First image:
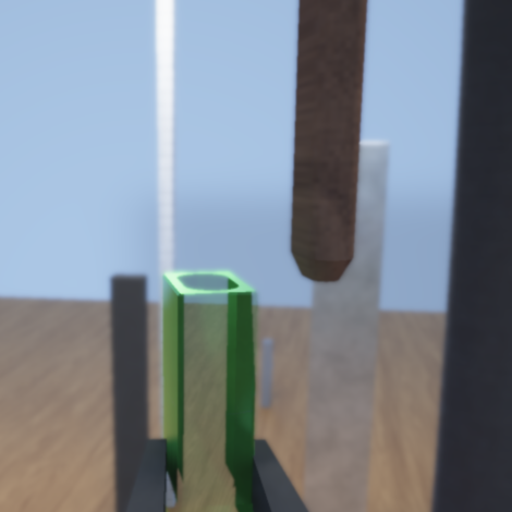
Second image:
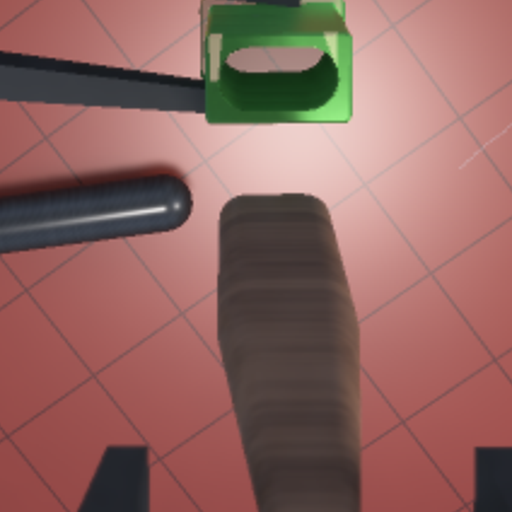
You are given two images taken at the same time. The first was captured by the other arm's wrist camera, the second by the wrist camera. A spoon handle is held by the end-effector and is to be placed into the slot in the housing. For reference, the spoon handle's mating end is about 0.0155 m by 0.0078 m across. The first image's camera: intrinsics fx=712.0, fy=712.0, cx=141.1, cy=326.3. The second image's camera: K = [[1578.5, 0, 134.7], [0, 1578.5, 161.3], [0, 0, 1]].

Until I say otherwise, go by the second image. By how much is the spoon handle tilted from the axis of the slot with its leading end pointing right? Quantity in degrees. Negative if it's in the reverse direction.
-0.4

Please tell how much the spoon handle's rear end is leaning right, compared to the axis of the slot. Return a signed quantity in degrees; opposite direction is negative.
0.4

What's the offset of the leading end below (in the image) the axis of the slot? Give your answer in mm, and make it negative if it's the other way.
19.3
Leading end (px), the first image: (319, 277)
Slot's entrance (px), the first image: (206, 281)
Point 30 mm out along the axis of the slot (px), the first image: (208, 94)
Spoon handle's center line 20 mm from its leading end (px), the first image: (325, 156)
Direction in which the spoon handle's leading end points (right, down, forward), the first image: [0.01, 0.97, 0.23]
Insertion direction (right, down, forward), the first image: [0.01, 0.97, 0.24]
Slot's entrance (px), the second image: (278, 79)
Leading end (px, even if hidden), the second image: (273, 214)
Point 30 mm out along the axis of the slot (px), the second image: (284, 119)
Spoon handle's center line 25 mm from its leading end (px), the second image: (279, 262)
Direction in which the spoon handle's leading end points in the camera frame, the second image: [0.06, -0.21, 0.98]
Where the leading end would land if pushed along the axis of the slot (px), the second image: (273, 213)
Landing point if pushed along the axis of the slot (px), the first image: (319, 278)
